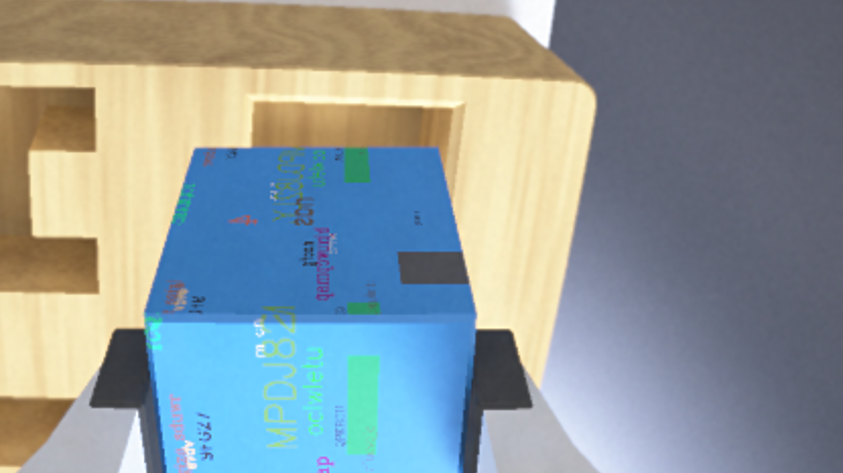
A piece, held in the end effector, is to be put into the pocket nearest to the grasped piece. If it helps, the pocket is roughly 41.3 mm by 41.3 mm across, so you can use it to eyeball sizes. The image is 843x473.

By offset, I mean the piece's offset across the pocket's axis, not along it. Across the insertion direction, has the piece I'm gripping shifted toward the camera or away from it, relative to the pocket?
It has shifted toward the camera.

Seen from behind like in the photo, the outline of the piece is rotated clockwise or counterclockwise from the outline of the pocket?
counterclockwise

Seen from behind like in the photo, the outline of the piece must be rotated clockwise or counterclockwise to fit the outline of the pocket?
clockwise

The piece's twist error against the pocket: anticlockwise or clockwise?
The twist error is anticlockwise.

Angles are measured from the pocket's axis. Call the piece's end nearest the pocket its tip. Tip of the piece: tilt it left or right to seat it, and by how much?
Left by 7°

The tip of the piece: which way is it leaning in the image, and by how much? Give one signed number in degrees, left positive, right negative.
-7°

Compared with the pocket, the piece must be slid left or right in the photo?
Right

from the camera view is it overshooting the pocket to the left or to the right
to the left

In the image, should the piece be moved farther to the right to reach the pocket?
Yes
